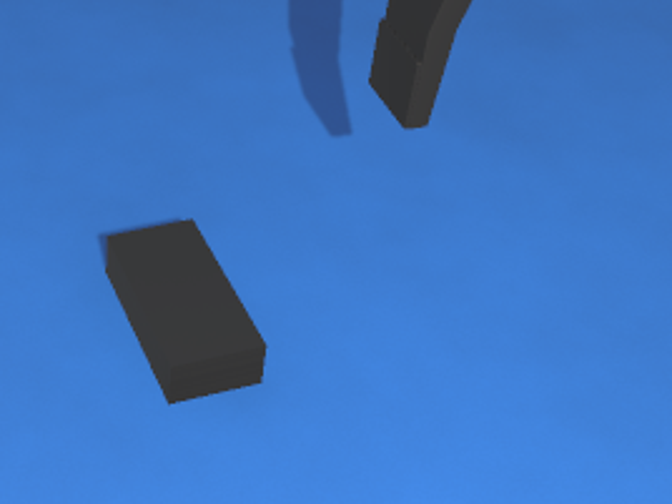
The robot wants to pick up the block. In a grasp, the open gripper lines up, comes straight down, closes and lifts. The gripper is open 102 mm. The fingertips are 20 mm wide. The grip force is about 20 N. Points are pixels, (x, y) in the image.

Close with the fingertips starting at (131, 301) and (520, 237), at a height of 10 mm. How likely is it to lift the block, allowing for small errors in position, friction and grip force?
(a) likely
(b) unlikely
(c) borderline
c
